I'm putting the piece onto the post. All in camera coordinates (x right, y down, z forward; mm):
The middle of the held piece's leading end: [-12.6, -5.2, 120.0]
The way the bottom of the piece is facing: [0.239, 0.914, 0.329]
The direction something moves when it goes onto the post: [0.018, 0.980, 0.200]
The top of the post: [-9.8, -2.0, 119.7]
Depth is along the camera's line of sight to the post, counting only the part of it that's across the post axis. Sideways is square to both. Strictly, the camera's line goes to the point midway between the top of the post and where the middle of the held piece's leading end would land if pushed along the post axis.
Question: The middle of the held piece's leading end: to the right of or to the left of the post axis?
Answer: left

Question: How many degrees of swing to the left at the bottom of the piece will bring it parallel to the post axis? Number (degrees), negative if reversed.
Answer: +14

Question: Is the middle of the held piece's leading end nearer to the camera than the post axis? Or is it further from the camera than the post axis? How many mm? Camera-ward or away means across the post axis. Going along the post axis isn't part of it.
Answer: further, 1.2 mm

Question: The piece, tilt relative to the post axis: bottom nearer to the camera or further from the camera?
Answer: further
